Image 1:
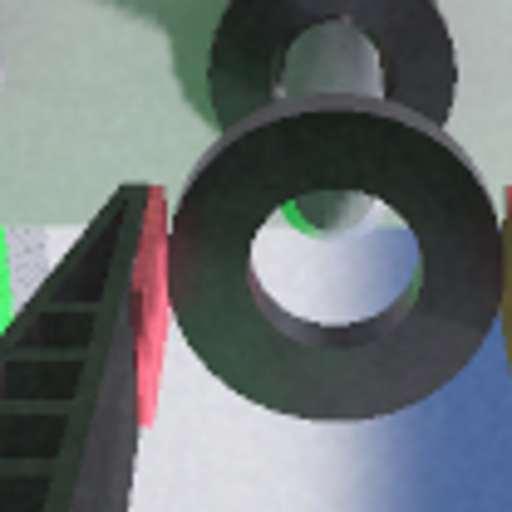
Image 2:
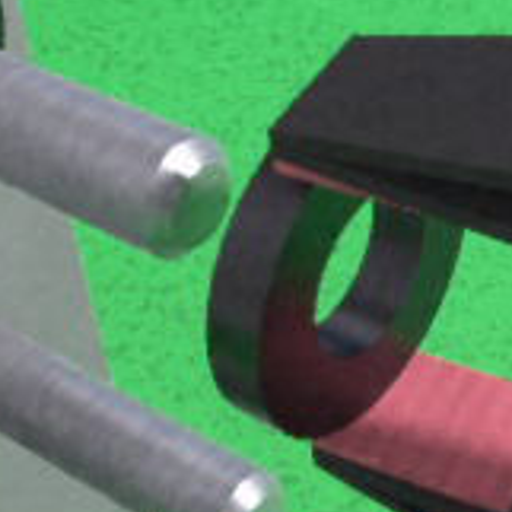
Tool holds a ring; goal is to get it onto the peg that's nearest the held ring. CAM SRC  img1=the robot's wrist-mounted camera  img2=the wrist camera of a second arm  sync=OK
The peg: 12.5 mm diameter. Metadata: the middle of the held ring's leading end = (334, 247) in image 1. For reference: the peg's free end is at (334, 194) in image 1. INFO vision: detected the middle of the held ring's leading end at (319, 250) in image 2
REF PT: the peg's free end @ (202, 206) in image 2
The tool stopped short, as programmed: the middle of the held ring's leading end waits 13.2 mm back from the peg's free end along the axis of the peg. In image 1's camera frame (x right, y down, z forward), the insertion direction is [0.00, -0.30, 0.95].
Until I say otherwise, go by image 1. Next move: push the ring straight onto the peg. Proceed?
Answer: Yes. It's lined up and straight, so guide it straight on.
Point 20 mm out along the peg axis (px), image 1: (335, 266)
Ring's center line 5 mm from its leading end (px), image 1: (335, 267)
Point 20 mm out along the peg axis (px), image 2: (375, 283)
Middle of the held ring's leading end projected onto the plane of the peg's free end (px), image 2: (207, 201)
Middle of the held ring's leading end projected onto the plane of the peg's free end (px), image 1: (334, 201)
